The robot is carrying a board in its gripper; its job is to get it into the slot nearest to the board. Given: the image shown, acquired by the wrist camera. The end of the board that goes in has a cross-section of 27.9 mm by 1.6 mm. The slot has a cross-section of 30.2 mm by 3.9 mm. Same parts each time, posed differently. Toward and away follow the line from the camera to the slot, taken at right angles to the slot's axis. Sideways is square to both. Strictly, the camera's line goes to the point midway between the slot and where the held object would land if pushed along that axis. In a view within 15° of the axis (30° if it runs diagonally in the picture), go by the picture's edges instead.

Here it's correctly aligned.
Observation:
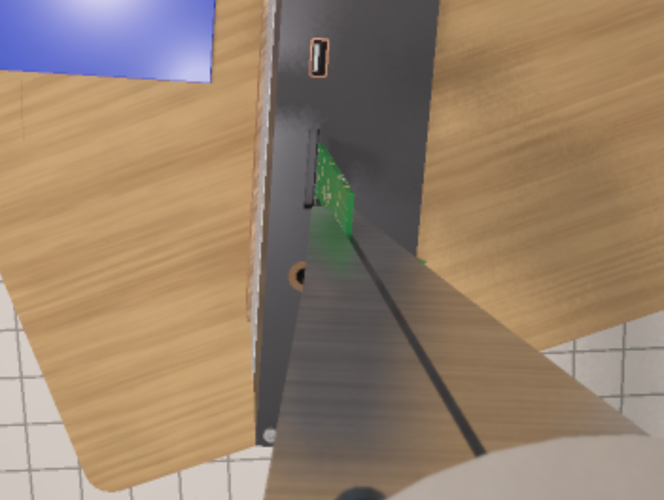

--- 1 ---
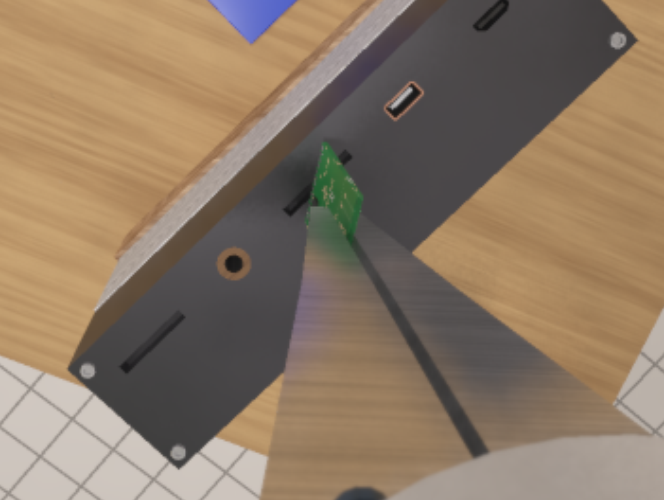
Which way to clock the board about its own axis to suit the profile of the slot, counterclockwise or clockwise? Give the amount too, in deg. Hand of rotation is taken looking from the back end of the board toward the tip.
33.9 degrees clockwise

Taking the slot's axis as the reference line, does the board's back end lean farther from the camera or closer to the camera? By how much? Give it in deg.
1.4 degrees farther

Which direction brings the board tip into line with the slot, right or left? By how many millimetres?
0.3 mm right
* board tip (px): [316, 181]
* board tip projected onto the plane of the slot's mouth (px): [313, 177]

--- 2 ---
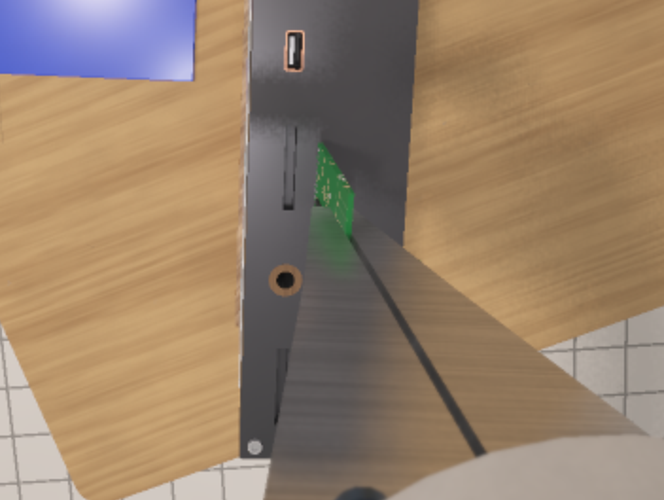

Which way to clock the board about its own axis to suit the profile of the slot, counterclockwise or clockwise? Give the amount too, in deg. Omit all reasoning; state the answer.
1.3 degrees counterclockwise

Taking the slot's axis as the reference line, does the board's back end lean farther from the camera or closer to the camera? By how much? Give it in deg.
0.0 degrees

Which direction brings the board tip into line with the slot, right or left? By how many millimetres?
7.1 mm left
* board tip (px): [317, 183]
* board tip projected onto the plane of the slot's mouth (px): [314, 176]

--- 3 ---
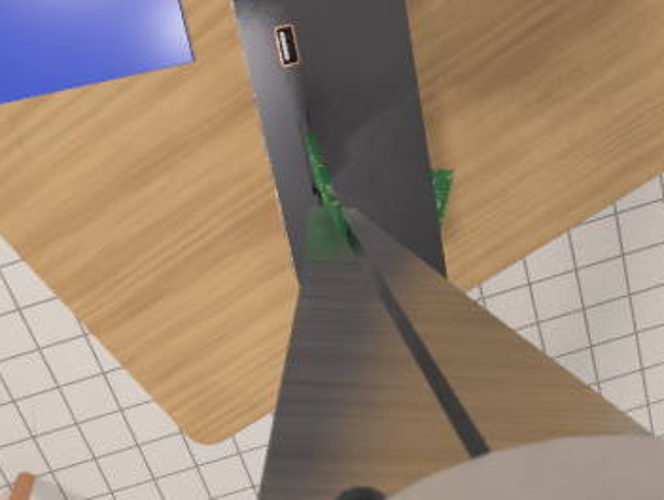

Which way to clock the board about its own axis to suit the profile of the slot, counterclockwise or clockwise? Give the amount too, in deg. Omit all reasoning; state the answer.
0.2 degrees counterclockwise

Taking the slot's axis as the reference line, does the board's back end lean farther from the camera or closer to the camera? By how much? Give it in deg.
0.1 degrees closer

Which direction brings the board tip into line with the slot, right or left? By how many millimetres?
0.1 mm right
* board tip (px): [315, 170]
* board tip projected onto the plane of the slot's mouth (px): [310, 155]

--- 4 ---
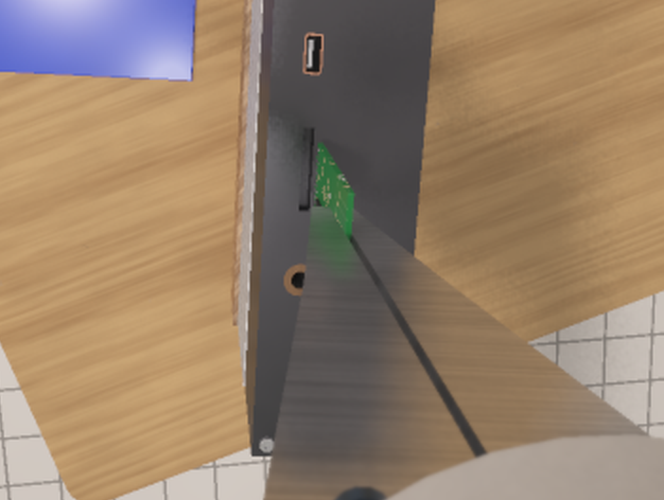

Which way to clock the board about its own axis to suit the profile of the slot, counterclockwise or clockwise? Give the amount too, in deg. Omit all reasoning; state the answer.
0.4 degrees counterclockwise

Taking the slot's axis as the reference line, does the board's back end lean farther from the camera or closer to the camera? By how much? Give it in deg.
2.0 degrees closer

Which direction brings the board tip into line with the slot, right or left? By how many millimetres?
0.8 mm left
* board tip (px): [317, 183]
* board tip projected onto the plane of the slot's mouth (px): [312, 174]

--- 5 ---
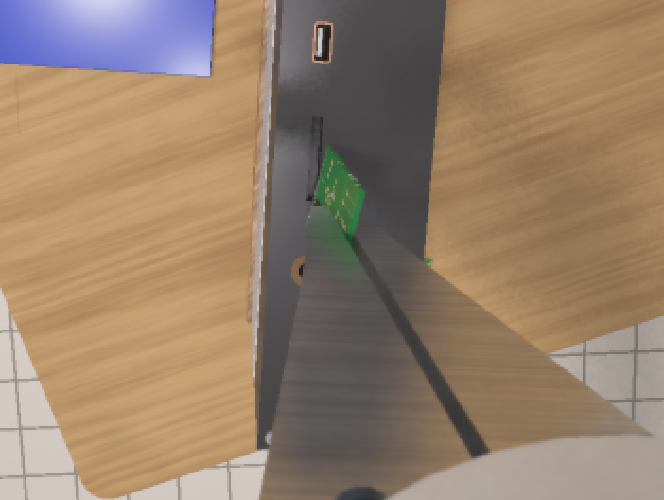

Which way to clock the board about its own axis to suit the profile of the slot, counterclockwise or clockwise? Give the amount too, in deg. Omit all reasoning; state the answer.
11.4 degrees counterclockwise

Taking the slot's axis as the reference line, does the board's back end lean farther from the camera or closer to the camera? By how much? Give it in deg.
1.2 degrees closer
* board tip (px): [318, 186]
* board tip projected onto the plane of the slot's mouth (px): [315, 178]
